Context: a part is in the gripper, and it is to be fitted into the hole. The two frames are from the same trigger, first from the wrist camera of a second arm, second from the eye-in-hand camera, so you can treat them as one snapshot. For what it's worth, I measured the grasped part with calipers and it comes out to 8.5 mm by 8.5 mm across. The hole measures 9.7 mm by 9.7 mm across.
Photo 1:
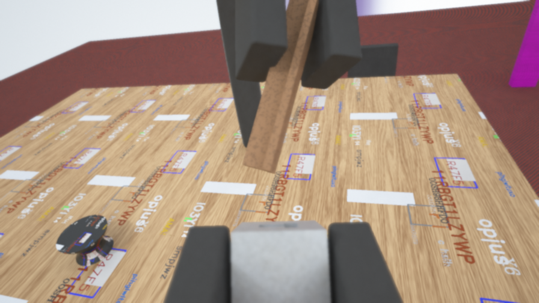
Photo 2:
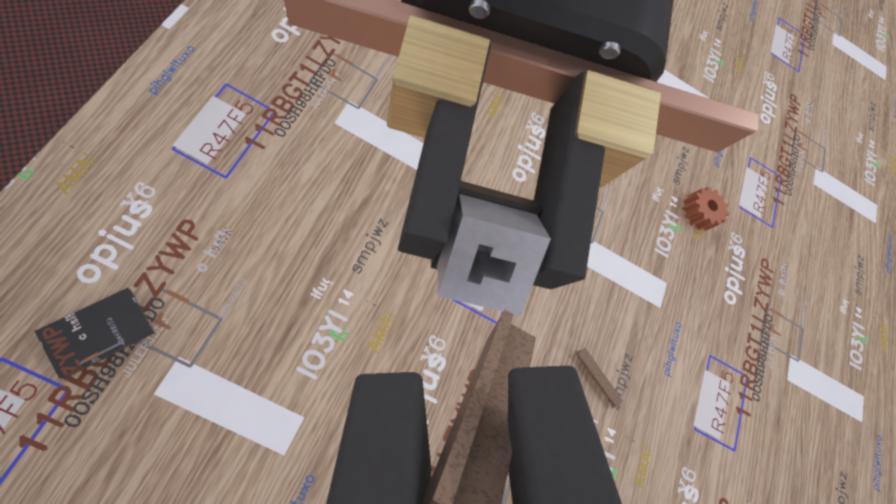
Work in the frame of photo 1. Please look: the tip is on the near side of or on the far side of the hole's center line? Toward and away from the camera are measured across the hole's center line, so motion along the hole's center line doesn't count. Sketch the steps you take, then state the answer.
Photo 1: tip at [258, 168], hole at [278, 225]
Photo 2: tip at [513, 334], hole at [493, 267]
Let g be the gap along the axis, d the offset away from photo 1's camera, and s the offset to the right in photo 1
s ≈ -4.9 mm
In photo 1 it looks 15.5 mm out along the axis: 0.99 g + 0.11 d = 15.5
In photo 2 it looks 14.5 mm out along the axis: 0.43 g + 0.79 d - 0.44 s = 14.5
Solving: g = 14.8 mm, d = 7.6 mm
=> far side
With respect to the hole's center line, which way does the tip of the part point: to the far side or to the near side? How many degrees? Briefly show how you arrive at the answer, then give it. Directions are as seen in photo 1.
If it were straight, the part would be seen about 94° from end-on
It's seen about 93° from end-on
Its back end leans 94 - 93 = 1° to the near side, so its tip points to the far side
=> 1° to the far side
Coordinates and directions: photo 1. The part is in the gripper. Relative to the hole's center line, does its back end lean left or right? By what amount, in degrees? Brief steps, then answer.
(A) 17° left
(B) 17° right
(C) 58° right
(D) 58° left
Tip at [258, 168]
50 mm back along its center line: [303, 7]
If it were straight, that would be at [254, 3]
The difference has a component of 48.8 px right
At about 3.33 px/mm, that's 48.8 / 3.33 = 14.7 mm
Its back end leans asin(14.7 / 50) = 17° that way, so its tip points left
=> B
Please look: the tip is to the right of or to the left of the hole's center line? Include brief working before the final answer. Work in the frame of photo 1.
Tip at [258, 168], hole at [278, 225]
Gap along the axis ≈ 14.7 mm
Pushed straight in, it lands at [259, 222]
Its miss has a component of 18.9 px left
Scale that way ≈ 3.85 px/mm
Offset = 18.9 / 3.85 = 4.9 mm
=> left
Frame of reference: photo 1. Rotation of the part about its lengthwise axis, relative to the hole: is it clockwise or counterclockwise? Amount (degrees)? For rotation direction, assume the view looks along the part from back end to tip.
8° clockwise
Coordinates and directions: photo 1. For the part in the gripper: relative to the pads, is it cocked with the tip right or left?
left
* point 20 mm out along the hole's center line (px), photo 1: [275, 145]
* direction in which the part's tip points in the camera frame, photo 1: [-0.27, 0.96, -0.13]
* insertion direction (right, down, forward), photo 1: [0.03, 0.99, -0.14]
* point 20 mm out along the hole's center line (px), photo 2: [504, 311]
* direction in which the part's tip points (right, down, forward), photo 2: [0.26, -0.29, 0.92]
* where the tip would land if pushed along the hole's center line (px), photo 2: [504, 300]
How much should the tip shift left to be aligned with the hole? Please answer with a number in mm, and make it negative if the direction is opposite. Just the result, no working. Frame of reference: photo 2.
+0.5
